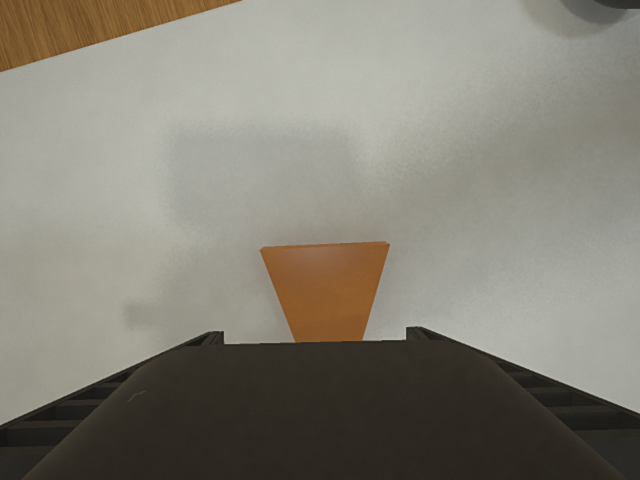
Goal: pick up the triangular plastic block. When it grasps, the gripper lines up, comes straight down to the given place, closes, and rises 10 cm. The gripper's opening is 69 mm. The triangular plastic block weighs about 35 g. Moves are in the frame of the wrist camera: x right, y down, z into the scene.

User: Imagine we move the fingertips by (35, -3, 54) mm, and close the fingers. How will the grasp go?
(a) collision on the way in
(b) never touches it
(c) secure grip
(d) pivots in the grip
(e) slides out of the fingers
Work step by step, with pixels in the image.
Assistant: Open fingertips: (318, 305) and (449, 302)
Their height above the table: -6 mm
Way in: a finger hits the triangular plastic block at (315, 321).
Answer: a

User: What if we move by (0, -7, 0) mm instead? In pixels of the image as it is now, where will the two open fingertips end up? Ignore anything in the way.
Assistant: (224, 319) and (405, 315)

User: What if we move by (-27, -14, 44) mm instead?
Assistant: (191, 286) and (330, 283)

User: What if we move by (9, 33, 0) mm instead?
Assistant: (248, 425) and (430, 420)

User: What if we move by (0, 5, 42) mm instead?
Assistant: (245, 325) and (386, 322)
